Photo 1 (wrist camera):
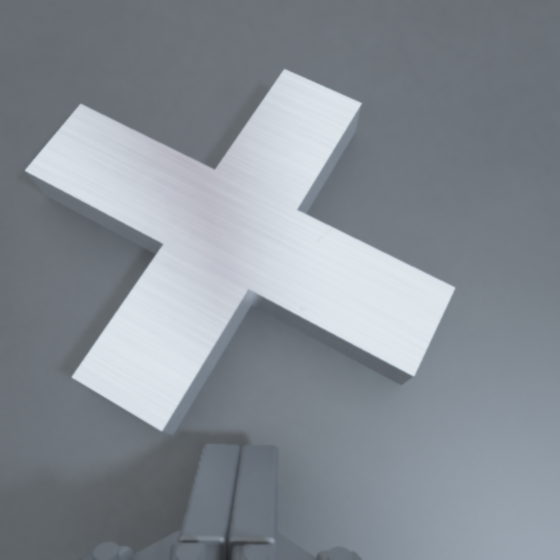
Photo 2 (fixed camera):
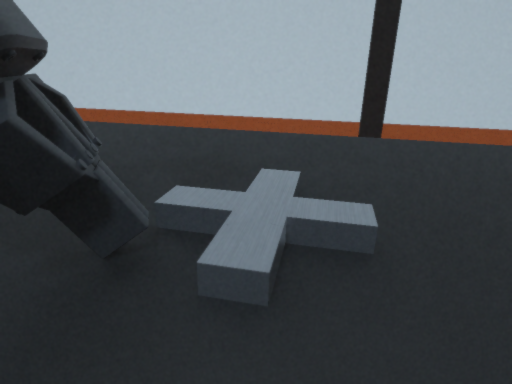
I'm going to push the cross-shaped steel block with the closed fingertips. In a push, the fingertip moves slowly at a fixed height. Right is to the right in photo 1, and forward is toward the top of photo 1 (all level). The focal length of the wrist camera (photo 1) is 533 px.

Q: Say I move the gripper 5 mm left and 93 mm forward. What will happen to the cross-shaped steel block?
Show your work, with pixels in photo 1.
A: The push goes from [241, 489] to [231, 181].
In photo 1, it goes mostly up.
The center of mass is at [233, 237].
The push's line passes through the center of mass.
Pushing up, through the center of mass, slides it with almost no turn.
Answer: It slides along with almost no turn.
